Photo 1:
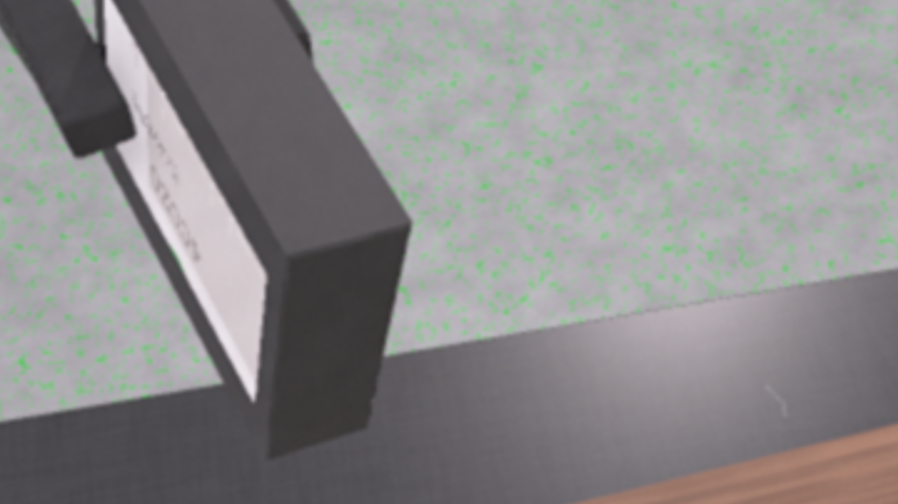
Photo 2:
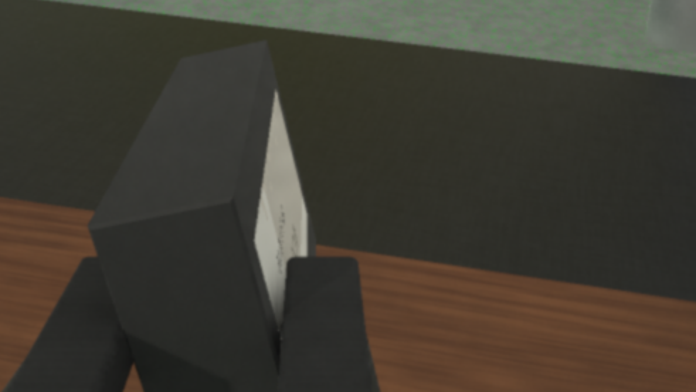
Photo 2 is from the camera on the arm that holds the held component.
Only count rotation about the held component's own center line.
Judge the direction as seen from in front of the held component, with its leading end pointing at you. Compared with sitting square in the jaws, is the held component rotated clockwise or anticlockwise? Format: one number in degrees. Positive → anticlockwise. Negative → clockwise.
-12

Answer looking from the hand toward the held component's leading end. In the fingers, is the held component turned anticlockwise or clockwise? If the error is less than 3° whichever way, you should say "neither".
anticlockwise

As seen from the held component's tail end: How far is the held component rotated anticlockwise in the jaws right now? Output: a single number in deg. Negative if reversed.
12

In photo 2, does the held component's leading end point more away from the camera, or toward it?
away

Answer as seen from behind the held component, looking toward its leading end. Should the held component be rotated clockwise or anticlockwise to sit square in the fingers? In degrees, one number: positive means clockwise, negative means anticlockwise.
12
